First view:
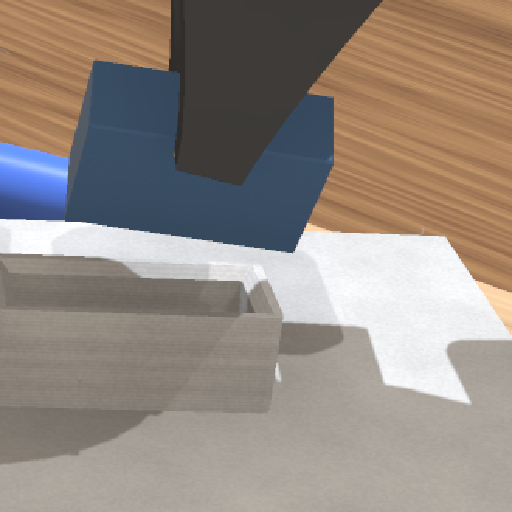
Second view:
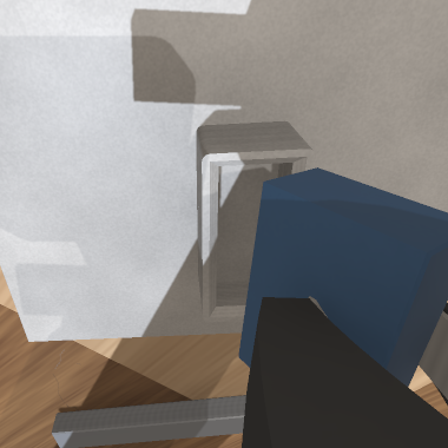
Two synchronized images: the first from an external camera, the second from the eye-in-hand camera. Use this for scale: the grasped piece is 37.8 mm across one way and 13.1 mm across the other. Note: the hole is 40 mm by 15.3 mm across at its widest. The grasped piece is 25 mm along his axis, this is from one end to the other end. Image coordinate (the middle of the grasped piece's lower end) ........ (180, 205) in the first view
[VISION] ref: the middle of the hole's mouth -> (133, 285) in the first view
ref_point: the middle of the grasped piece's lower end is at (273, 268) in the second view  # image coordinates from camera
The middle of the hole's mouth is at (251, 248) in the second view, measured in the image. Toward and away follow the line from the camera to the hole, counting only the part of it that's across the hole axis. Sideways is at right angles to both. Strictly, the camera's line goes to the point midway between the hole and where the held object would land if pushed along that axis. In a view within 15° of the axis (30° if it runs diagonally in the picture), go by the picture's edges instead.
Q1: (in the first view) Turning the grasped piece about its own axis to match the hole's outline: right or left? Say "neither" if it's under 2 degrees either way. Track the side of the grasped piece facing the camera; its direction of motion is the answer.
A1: Right
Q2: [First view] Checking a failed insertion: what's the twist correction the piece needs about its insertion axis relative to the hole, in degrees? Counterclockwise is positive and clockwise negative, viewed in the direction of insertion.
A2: 6°
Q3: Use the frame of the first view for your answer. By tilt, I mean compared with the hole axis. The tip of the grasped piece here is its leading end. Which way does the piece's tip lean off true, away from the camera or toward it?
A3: Away
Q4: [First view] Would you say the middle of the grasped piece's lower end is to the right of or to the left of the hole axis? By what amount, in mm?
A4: Right, 6.3 mm
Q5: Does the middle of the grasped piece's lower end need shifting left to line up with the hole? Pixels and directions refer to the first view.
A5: Yes
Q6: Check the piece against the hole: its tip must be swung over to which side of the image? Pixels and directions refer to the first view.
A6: Right
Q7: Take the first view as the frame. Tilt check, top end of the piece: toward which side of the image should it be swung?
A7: Left
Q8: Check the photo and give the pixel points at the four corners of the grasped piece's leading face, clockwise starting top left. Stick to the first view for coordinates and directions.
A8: (71, 158), (291, 191), (290, 252), (66, 219)
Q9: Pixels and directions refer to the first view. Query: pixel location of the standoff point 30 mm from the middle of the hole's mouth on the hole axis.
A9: (151, 113)
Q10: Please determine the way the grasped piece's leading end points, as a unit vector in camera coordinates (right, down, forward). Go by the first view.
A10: [-0.18, 0.47, 0.87]
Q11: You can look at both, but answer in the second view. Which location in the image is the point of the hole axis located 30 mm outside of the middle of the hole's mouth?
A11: (286, 357)
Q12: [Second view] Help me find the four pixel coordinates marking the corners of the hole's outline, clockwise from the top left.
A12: (219, 170), (295, 166), (276, 309), (216, 312)
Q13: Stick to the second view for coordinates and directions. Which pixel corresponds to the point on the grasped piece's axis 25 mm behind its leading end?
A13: (407, 355)
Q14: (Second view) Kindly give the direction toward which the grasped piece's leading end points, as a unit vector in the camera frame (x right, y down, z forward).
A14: [-0.55, -0.40, 0.74]
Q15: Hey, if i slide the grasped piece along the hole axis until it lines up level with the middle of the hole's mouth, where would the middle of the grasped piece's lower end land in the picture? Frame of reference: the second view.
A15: (257, 225)
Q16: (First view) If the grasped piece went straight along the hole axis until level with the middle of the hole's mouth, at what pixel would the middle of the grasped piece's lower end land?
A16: (171, 288)
